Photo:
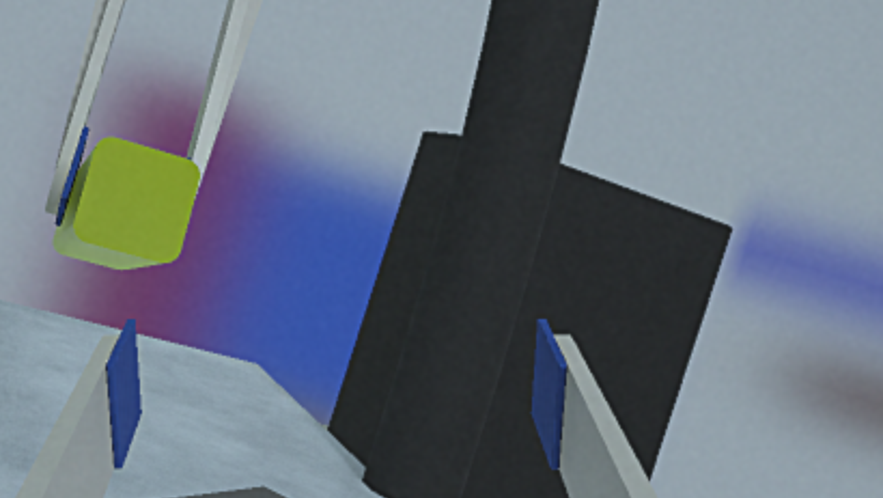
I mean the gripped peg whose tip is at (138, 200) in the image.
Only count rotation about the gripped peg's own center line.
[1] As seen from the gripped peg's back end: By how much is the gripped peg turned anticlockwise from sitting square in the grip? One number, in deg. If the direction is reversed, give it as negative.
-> -1.0
